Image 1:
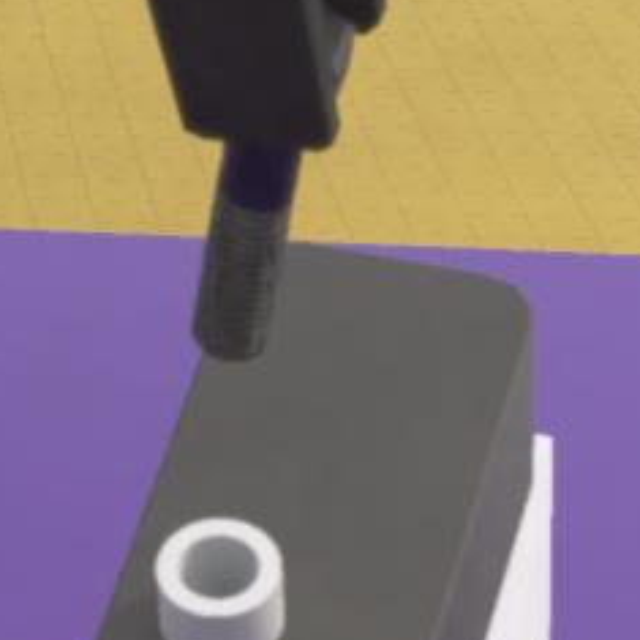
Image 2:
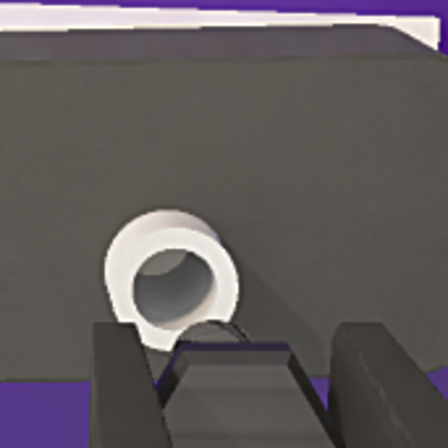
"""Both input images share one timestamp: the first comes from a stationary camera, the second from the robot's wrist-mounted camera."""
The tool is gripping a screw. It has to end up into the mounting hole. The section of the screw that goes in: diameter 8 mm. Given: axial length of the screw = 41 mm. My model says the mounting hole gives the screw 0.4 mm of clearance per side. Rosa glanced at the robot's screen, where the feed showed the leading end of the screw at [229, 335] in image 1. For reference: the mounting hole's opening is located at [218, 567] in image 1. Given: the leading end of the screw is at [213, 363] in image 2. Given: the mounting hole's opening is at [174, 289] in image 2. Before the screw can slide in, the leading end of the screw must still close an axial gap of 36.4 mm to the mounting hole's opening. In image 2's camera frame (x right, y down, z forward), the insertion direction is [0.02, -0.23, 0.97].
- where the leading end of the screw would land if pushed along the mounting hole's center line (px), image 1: [243, 568]
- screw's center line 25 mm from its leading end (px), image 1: [261, 154]

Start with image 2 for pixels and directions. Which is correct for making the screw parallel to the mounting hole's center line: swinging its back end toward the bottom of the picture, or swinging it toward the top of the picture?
down

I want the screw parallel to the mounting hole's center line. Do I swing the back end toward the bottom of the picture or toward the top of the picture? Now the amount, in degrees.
down, 8°
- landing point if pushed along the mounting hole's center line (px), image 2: [169, 266]
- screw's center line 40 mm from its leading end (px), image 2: [236, 443]
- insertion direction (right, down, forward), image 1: [0.10, 0.71, 0.69]
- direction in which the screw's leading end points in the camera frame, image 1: [-0.07, 0.74, 0.67]

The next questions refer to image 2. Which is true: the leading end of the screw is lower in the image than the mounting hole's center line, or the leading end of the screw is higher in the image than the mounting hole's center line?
higher

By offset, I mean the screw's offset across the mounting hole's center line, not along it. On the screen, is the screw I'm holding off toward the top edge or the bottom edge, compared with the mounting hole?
top
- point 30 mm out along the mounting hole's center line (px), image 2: [209, 371]

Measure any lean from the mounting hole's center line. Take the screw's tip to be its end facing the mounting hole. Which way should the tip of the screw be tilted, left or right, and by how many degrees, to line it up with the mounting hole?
Left, 5 degrees

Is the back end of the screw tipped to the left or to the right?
left
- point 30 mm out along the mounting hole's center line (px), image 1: [206, 377]

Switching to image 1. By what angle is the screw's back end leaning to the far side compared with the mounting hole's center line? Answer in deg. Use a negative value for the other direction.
2

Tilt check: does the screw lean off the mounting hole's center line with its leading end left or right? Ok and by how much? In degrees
left, 10°

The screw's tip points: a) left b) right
a
